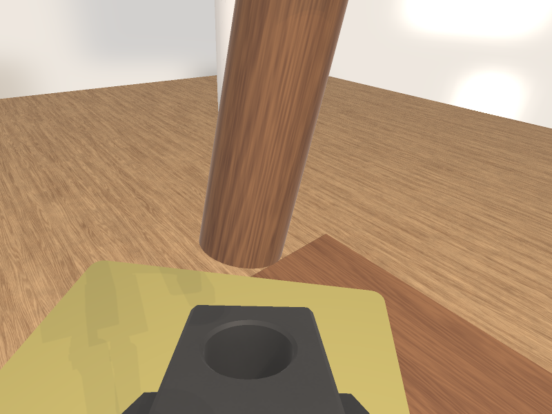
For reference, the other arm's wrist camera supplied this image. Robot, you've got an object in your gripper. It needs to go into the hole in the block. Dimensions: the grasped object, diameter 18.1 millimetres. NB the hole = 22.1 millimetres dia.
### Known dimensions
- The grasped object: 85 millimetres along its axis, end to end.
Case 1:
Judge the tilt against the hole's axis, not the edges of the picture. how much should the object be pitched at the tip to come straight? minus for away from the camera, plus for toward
+12.0°
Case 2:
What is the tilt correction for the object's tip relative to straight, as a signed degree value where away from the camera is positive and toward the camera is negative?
-12.0°
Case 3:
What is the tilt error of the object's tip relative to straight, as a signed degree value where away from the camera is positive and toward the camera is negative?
+12.0°
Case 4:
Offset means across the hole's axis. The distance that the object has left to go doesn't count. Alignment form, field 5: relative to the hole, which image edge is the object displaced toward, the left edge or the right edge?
Left edge
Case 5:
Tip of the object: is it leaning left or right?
Left.
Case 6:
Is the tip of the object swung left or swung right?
It's swung left.
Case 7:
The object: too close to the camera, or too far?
Too close
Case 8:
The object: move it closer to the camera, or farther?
Farther
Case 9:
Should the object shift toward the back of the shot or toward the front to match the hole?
Toward the back
